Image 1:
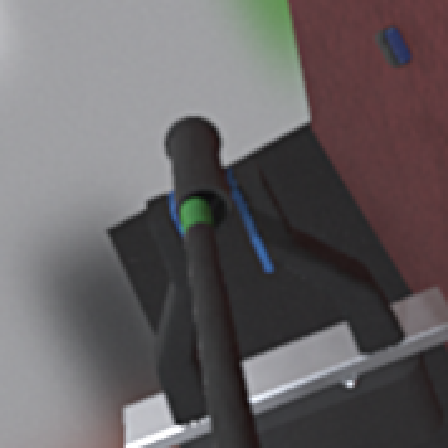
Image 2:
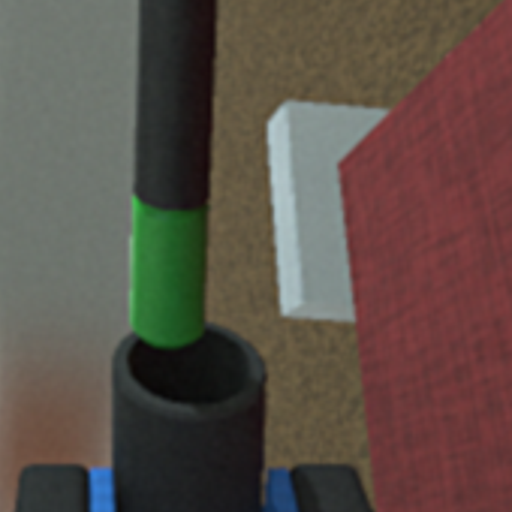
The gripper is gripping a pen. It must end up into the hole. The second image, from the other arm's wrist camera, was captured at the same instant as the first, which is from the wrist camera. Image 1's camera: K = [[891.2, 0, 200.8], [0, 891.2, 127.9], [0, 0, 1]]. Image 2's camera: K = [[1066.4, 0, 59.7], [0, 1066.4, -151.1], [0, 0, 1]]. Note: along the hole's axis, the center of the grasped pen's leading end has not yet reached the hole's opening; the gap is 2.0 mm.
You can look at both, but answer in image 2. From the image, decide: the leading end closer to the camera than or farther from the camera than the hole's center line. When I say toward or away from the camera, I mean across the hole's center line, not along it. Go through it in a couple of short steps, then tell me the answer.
Image 2: leading end at [166, 331], hole at [188, 362]
Image 1: leading end at [195, 211], hole at [204, 211]
Let g be the gap along the axis, d the offset away from image 2's camera, and s the offset to the right in image 2
s ≈ -2.1 mm
In image 2 it looks 2.6 mm out along the axis: 0.81 g + 0.58 d + 0.01 s = 2.6
In image 1 it looks -0.4 mm out along the axis: 0.43 g - 0.9 d - 0.11 s = -0.4
Solving: g = 2.0 mm, d = 1.7 mm
So: farther
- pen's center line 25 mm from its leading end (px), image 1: [203, 256]
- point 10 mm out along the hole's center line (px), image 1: [207, 228]
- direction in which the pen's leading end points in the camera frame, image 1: [-0.08, -0.32, 0.95]
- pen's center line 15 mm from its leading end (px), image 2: [171, 185]
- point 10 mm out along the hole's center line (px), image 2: [190, 266]
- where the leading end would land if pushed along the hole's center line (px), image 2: [166, 349]
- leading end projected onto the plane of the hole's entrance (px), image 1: [194, 207]
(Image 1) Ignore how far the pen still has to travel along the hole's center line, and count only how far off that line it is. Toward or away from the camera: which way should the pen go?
Away from the camera
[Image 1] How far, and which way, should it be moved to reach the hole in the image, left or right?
2.3 mm right
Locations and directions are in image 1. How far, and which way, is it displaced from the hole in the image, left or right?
2.3 mm left
